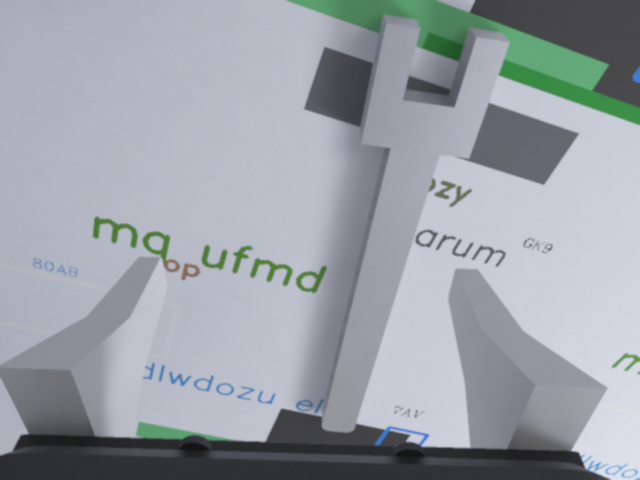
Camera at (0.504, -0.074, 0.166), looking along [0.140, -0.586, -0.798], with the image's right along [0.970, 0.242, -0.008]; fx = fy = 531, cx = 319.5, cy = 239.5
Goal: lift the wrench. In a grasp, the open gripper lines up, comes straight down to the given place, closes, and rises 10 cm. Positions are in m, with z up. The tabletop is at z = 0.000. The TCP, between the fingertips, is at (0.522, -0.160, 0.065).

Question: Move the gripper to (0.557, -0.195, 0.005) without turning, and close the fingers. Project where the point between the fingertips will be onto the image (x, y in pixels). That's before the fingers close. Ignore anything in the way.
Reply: (378, 256)

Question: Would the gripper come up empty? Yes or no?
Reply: No
